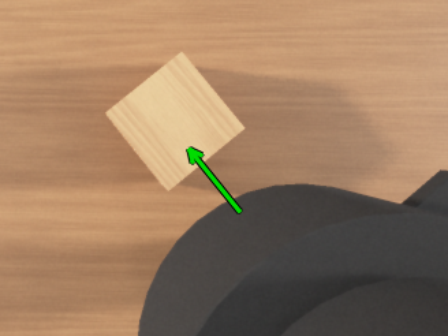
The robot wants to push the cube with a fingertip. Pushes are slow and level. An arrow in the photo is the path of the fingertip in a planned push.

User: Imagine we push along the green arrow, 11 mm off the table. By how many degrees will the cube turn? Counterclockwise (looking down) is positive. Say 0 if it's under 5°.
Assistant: 0

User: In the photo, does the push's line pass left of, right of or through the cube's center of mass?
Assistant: Through it

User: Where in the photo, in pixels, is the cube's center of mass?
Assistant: (169, 121)

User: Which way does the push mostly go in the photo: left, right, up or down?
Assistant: up
